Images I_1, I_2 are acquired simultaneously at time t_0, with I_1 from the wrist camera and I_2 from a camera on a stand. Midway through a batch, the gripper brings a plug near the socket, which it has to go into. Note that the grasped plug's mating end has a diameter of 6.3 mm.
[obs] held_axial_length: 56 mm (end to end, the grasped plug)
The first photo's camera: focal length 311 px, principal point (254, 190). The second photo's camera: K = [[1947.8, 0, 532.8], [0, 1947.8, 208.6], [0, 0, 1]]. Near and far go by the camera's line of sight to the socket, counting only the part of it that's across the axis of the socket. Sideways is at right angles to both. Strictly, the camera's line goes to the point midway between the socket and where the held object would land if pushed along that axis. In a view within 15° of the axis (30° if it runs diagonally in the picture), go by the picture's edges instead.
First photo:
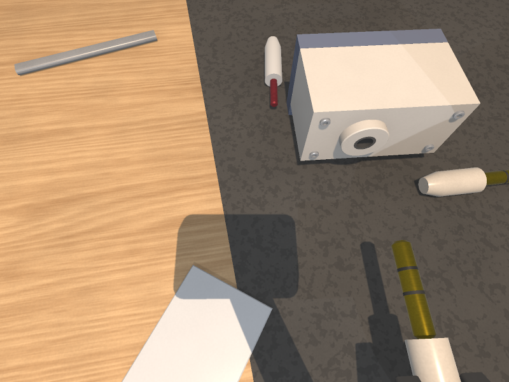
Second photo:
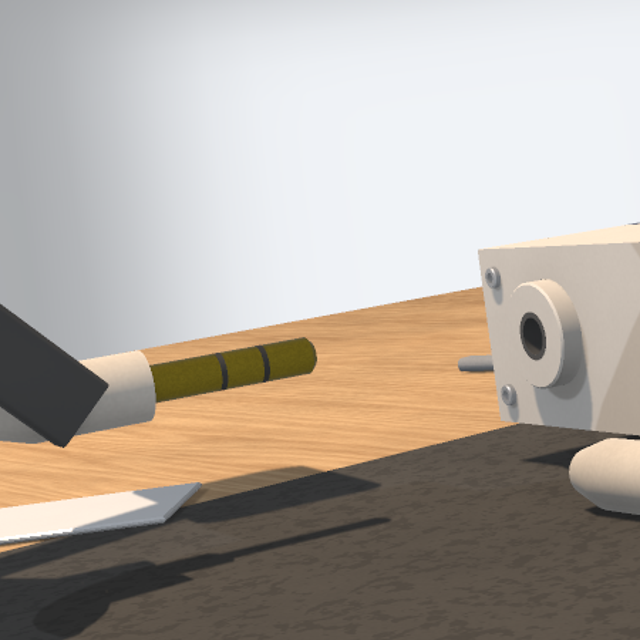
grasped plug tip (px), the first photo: (400, 241)
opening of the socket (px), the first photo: (364, 143)
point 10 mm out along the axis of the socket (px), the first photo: (370, 163)
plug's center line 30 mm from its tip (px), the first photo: (425, 338)
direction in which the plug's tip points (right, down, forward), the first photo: [-0.04, -0.89, 0.45]
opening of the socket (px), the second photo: (533, 336)
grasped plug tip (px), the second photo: (311, 354)
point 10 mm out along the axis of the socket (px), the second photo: (486, 345)
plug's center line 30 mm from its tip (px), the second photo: (143, 385)
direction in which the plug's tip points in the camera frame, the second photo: [0.87, -0.14, 0.48]
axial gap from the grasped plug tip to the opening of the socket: 44.2 mm
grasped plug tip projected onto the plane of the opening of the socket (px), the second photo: (530, 313)
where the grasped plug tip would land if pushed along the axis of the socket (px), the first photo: (368, 137)
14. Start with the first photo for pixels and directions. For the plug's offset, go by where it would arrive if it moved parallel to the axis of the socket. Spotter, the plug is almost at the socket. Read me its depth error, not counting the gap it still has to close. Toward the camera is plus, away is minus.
+3.7 mm
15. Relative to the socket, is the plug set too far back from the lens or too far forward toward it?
Too far forward toward the lens, 3.7 mm.
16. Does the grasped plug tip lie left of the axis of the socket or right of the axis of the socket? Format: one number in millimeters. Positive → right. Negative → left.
2.0
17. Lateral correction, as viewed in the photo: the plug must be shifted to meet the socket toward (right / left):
Left
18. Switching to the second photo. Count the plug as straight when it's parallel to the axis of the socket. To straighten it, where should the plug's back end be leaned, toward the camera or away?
It should be leaned toward the camera.
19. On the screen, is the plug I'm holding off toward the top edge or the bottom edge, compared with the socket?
top
